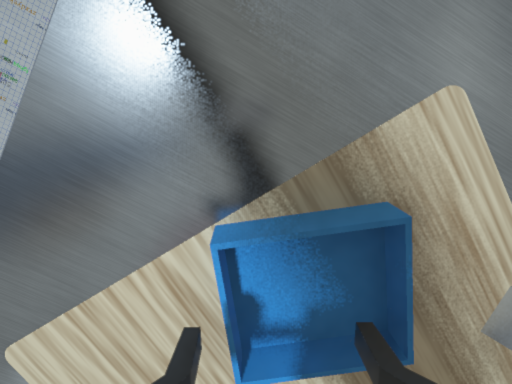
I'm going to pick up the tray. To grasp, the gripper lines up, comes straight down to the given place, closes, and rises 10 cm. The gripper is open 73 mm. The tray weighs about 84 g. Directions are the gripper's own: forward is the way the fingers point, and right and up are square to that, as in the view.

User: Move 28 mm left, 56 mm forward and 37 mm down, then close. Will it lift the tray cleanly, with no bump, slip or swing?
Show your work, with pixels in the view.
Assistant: Open fingertips: [174, 328] and [282, 325]
Their height above the table: 25 mm
Way in: clear.
The fingers overlap it by 9 mm from their tips.
Width at the pads: 4 mm
Once gripped, the pads press on it head-on.
Weight: about 84 g
Center of mass: [311, 289], 60 mm horizontally from the middle of where it's gripped
The pads can hold that.
Answer: Yes

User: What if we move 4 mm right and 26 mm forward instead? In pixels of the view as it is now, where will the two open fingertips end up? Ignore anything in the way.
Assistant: [214, 304] and [345, 301]

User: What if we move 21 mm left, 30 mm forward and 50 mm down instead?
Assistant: [178, 374] and [298, 370]

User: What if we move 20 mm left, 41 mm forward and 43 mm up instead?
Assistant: [172, 222] and [300, 219]

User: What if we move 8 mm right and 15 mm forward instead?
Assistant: [221, 317] and [361, 313]

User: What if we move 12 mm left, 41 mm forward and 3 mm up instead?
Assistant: [190, 285] and [312, 282]

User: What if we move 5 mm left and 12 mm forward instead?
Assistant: [194, 322] and [336, 318]

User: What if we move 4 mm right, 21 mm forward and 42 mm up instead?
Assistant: [210, 237] and [353, 234]

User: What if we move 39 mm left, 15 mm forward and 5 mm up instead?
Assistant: [128, 310] and [271, 307]
